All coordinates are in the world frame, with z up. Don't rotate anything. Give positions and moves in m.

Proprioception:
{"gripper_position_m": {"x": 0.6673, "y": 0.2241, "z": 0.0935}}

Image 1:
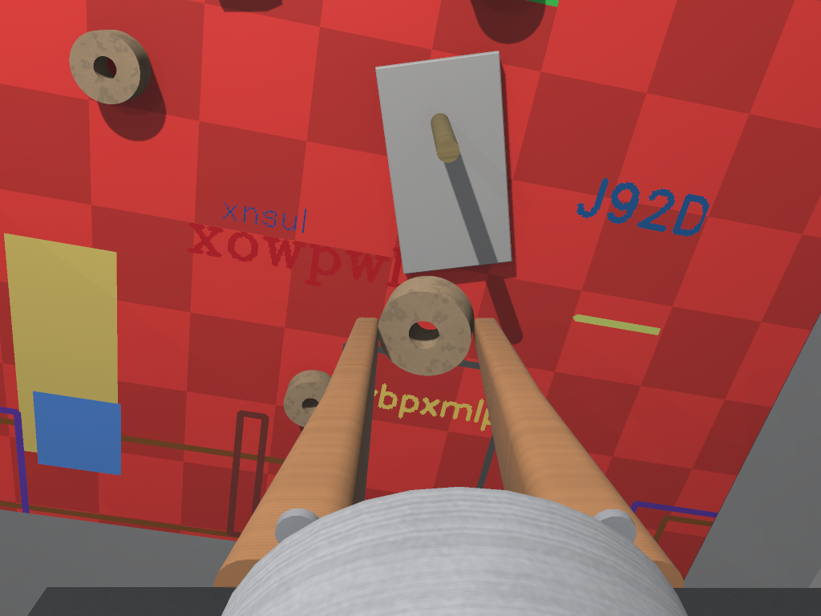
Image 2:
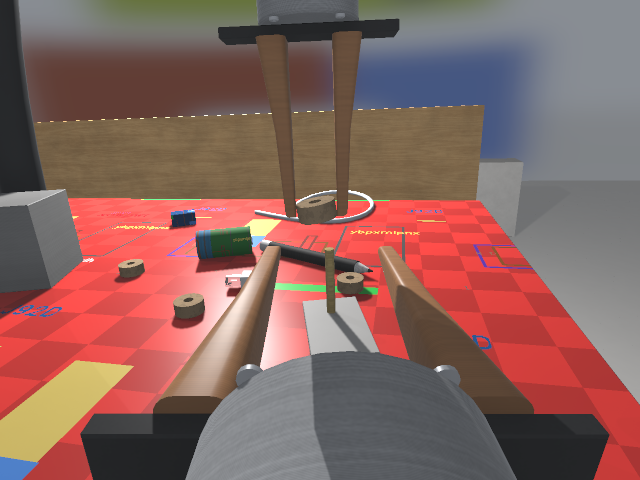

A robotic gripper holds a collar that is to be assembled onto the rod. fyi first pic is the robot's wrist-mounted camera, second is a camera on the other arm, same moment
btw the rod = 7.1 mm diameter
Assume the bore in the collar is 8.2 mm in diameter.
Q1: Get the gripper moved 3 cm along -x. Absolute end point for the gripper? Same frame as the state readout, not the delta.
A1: {"x": 0.6373, "y": 0.2241, "z": 0.0935}
